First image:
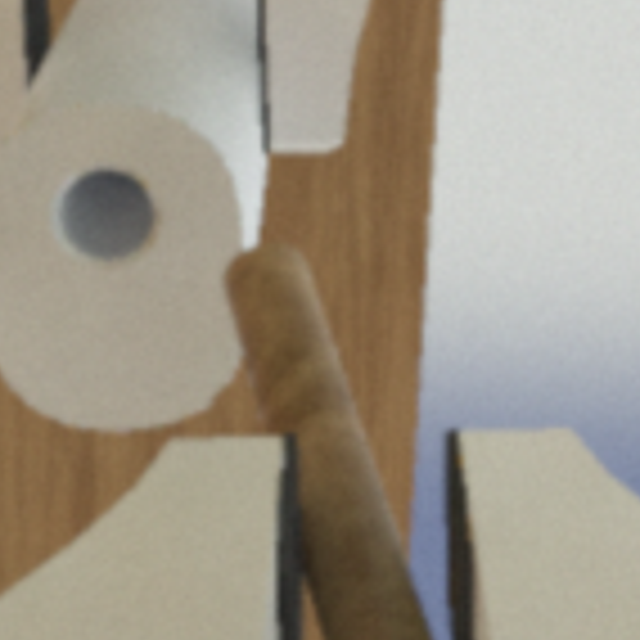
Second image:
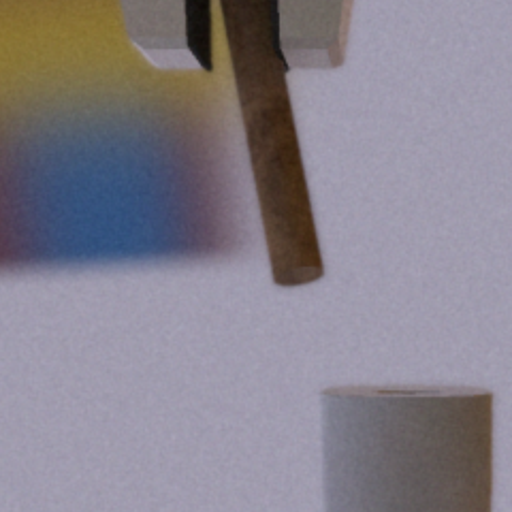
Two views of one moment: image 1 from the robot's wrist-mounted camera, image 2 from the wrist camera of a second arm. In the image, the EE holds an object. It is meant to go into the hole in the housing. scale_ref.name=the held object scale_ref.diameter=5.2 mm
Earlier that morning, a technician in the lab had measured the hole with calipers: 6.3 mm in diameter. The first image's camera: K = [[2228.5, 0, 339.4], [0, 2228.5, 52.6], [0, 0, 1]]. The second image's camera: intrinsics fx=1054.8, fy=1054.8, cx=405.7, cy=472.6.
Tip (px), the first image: x=265, y=278
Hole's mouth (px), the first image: x=106, y=217
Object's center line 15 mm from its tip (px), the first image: x=314, y=434
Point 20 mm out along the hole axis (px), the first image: x=69, y=328
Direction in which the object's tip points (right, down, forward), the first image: [-0.21, -0.48, 0.85]
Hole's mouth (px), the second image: x=408, y=391
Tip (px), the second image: x=299, y=277
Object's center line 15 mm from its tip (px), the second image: x=271, y=135
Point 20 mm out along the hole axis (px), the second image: x=408, y=183
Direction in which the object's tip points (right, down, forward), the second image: [0.20, 0.97, -0.14]
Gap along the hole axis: 11.2 mm
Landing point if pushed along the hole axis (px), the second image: x=300, y=391
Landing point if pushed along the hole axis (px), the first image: x=271, y=219

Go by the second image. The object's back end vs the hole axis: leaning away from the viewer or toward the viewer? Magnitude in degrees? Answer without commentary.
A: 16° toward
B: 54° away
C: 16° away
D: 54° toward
C

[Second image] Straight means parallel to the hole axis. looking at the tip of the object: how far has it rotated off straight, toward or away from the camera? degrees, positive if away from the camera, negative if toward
-16°

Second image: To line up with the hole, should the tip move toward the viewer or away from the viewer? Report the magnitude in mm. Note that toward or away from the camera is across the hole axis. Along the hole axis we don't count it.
1.0 mm toward

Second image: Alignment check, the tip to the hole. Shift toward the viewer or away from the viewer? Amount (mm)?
1.0 mm toward

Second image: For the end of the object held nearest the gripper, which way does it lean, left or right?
left

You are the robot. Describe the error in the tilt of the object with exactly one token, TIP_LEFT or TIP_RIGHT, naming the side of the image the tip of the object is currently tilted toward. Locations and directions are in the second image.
TIP_RIGHT
